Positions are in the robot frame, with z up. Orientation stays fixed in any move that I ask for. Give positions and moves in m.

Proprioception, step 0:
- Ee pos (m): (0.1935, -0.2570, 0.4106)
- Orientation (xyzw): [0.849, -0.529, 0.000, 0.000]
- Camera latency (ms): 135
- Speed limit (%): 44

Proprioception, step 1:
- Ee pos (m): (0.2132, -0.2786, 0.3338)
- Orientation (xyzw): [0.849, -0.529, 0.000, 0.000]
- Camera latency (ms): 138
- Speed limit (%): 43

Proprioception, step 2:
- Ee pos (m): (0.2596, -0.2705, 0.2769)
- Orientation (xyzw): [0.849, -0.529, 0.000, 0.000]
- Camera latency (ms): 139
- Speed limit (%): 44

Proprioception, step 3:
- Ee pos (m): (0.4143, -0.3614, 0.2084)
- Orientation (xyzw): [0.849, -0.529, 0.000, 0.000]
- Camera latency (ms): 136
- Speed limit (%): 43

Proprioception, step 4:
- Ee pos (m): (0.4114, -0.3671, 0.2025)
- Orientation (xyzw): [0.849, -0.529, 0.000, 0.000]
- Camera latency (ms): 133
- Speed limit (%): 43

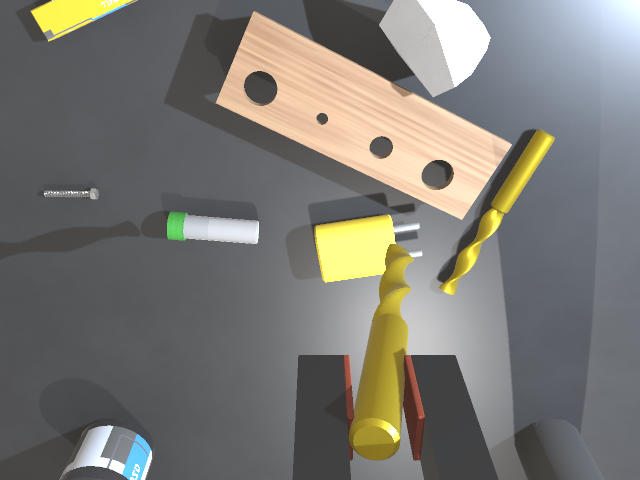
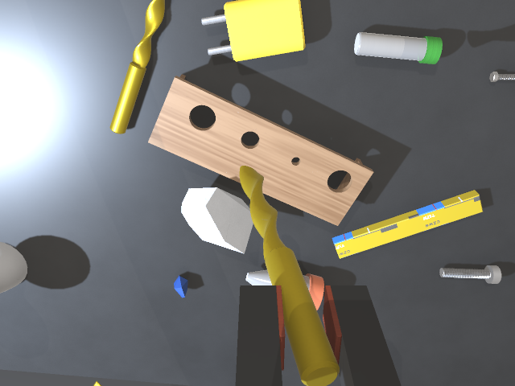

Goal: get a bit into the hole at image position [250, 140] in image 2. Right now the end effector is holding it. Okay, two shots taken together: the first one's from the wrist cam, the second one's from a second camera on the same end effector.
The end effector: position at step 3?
(0.4143, -0.3614, 0.2084)

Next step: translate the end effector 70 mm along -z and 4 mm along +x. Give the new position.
(0.4154, -0.3671, 0.1325)
